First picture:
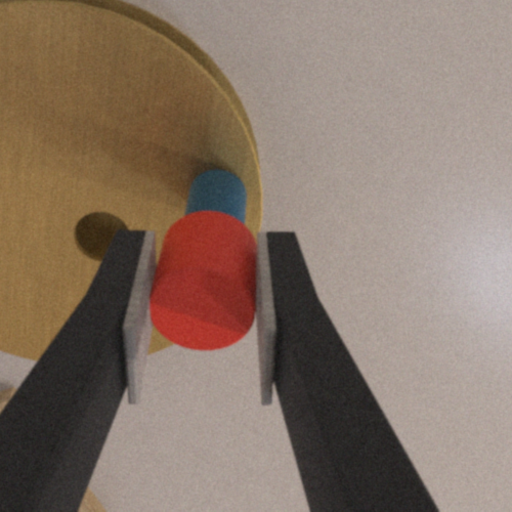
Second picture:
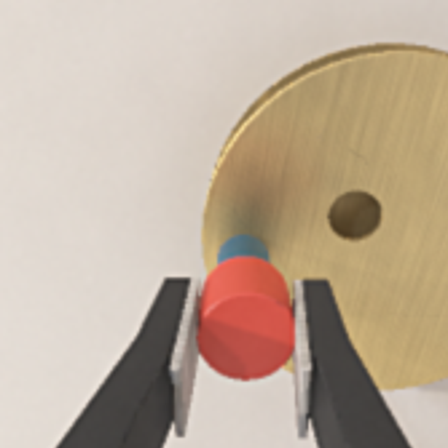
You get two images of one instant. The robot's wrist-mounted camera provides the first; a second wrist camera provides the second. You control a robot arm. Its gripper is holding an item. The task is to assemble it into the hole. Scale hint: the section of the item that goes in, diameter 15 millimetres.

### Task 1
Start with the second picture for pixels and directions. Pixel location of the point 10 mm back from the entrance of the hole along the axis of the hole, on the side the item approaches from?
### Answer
[360, 230]

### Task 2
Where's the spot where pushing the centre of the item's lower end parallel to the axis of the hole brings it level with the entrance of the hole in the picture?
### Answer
[243, 257]

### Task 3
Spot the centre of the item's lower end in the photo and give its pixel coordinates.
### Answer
[243, 259]

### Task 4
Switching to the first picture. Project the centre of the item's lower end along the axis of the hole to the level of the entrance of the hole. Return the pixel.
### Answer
[218, 193]

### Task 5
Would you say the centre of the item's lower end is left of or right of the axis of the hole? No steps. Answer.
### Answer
Right

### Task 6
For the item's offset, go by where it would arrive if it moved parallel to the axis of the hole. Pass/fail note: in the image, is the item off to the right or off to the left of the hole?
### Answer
Off to the right

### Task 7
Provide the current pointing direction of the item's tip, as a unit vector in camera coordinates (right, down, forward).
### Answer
[0.05, -0.51, 0.86]

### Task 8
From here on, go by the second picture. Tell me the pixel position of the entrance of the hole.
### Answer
[355, 216]

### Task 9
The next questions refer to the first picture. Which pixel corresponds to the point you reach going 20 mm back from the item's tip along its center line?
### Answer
[211, 237]

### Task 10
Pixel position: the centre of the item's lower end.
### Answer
[218, 195]

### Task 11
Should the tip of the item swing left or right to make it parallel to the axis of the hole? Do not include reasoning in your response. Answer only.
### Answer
Left

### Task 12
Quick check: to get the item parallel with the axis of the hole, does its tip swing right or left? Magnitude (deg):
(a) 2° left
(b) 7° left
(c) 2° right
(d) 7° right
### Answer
a

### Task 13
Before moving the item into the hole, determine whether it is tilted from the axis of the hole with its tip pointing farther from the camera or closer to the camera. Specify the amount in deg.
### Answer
5° closer

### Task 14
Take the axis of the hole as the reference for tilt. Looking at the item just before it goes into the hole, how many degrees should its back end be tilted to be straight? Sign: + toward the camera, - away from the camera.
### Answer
+5°

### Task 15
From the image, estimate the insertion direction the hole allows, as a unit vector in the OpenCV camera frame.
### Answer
[-0.01, -0.44, 0.90]

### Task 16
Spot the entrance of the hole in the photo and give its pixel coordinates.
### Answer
[102, 237]

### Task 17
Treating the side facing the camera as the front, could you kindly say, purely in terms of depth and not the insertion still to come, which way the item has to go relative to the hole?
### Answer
Toward the back

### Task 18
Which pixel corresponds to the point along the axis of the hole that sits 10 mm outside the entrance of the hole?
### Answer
[95, 255]

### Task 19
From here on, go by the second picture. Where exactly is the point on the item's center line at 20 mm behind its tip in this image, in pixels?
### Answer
[244, 287]
